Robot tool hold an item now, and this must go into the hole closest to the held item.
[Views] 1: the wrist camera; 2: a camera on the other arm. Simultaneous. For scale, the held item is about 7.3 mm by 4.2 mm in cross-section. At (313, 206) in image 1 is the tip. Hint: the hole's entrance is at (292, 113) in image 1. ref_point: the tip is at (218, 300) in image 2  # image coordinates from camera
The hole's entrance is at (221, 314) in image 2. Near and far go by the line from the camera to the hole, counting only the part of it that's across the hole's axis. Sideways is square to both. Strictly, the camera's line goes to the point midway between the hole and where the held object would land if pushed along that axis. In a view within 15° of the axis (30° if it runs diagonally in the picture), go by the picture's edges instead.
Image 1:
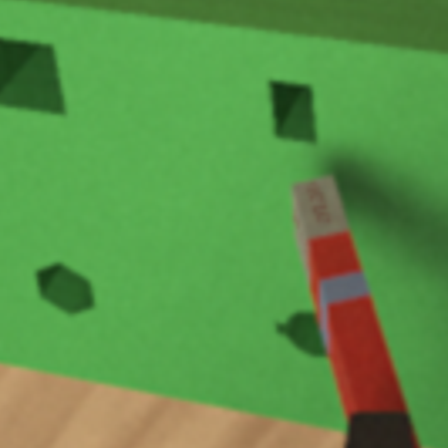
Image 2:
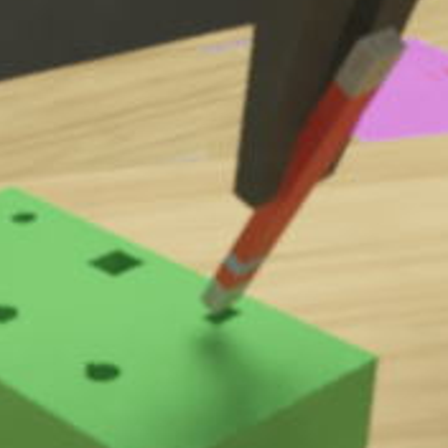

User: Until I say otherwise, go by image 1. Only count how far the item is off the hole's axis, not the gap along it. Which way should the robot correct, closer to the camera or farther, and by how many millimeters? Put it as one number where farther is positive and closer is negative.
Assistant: -3.2 mm

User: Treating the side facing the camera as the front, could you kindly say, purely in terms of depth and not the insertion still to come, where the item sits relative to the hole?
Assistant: Behind it

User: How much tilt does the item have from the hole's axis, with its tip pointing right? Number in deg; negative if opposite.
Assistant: -29

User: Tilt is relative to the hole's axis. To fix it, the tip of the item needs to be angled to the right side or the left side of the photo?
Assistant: It needs to be angled to the right side.

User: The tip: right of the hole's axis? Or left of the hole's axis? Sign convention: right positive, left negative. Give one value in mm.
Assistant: 6.3

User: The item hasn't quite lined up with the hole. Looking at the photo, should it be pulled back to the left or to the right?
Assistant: It should be pulled back to the left.
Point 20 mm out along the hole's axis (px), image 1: (221, 244)
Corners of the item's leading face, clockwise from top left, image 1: (291, 183), (332, 175), (334, 227), (294, 236)
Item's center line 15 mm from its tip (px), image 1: (346, 316)
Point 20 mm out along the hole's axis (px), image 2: (225, 225)
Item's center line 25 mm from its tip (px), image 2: (268, 223)
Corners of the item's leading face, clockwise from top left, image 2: (198, 298), (226, 285), (238, 301), (211, 314)
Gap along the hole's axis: 7.2 mm
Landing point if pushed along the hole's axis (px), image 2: (217, 331)
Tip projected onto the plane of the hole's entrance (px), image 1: (334, 161)

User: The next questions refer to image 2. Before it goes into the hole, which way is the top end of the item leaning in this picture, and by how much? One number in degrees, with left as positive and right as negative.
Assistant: -20°
